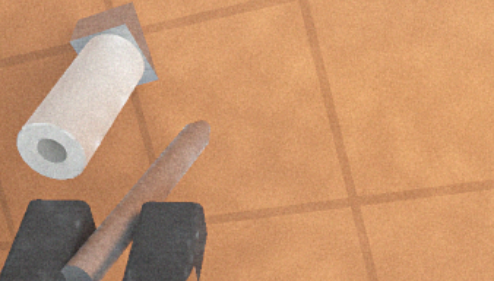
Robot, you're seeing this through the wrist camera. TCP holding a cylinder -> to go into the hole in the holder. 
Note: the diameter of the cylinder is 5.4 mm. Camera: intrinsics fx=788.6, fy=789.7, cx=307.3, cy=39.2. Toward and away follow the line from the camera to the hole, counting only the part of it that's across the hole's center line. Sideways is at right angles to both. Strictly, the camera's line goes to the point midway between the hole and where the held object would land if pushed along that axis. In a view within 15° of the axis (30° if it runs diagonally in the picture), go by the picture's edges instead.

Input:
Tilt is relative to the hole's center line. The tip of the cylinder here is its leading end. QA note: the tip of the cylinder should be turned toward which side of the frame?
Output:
Left
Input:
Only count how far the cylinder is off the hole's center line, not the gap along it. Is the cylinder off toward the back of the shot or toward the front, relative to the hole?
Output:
Toward the front
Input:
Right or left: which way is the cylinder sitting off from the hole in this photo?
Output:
right
